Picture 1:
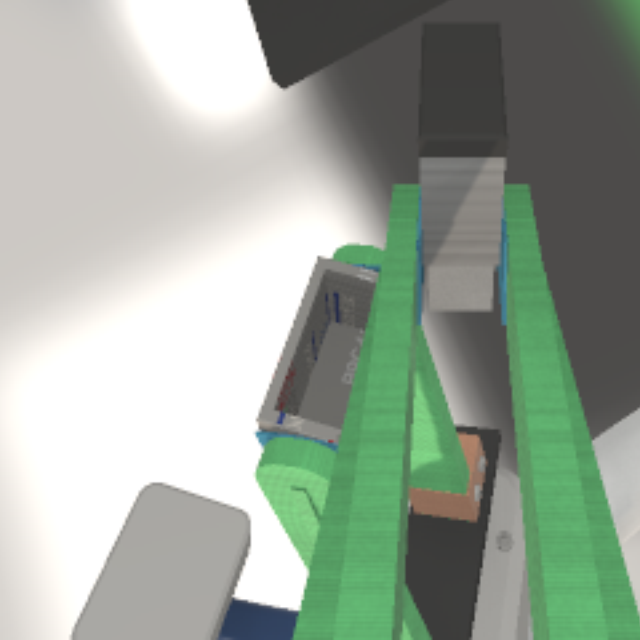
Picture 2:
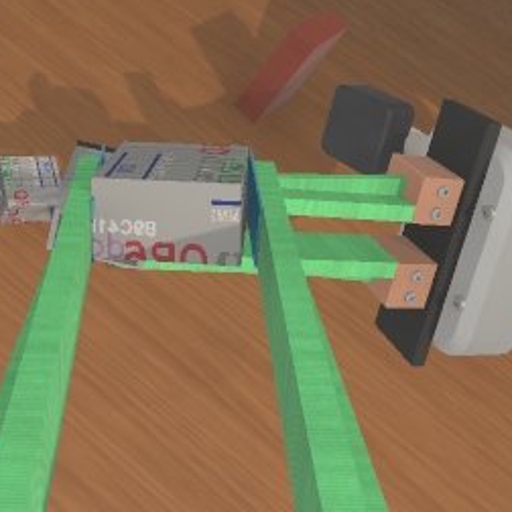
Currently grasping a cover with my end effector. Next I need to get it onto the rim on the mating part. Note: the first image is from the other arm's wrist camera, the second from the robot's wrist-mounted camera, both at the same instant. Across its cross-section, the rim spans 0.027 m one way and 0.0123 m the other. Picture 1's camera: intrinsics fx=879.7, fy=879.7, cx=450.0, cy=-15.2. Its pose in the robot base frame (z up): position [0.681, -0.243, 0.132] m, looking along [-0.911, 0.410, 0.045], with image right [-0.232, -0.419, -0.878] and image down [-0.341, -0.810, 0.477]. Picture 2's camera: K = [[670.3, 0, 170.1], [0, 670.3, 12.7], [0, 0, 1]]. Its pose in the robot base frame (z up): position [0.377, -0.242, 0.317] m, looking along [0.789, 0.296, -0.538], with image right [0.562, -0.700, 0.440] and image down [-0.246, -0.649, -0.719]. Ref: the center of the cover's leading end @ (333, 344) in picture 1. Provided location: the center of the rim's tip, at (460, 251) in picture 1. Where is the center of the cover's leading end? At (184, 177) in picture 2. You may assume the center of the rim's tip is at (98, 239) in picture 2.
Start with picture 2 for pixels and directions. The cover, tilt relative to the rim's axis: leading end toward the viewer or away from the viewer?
away
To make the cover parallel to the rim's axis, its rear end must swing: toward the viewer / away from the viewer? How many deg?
away, 5 deg
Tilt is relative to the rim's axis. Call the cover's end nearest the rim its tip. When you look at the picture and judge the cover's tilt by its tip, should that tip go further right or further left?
The tip should go further left.
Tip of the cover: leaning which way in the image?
Right
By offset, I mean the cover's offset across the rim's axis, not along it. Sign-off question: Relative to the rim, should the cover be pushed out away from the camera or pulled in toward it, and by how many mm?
Out away from the camera, 22 mm
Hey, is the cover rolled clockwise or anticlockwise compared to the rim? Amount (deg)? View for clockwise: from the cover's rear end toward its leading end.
anticlockwise, 14 deg
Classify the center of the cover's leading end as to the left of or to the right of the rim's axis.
right
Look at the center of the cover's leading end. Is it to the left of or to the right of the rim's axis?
right
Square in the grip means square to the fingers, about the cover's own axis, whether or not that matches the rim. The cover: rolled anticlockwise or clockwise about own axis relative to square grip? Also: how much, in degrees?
anticlockwise, 2 deg
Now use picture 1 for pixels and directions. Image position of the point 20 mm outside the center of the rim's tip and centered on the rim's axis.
(459, 306)
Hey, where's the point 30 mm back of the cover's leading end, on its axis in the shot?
(338, 396)
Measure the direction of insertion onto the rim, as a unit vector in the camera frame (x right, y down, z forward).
[0.00, -0.79, -0.61]
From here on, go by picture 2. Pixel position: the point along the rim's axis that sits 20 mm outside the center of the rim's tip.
(89, 280)
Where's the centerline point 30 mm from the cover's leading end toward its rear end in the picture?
(166, 219)
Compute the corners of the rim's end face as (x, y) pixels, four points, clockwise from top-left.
(54, 208), (151, 229), (141, 269), (46, 249)
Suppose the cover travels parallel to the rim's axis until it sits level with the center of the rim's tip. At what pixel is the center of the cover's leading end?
(184, 172)
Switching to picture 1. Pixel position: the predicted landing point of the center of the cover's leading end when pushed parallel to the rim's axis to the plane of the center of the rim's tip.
(332, 334)
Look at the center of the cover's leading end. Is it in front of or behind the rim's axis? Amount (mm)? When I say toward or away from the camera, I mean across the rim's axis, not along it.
in front, 16 mm
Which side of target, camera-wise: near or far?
Near.
